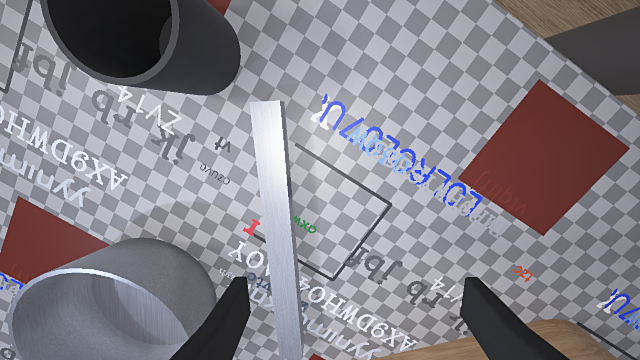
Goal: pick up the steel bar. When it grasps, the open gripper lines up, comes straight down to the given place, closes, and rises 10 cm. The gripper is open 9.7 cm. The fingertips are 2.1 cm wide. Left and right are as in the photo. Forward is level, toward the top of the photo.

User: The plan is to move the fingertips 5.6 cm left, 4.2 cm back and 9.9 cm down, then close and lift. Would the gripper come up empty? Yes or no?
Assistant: Yes

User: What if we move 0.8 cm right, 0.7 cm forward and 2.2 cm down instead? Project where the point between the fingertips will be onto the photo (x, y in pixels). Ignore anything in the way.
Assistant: (365, 256)

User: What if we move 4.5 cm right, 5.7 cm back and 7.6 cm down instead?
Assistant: (398, 290)

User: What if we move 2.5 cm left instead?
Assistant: (299, 294)

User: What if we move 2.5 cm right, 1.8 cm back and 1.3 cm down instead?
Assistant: (399, 309)

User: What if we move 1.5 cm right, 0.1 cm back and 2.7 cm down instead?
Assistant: (376, 264)
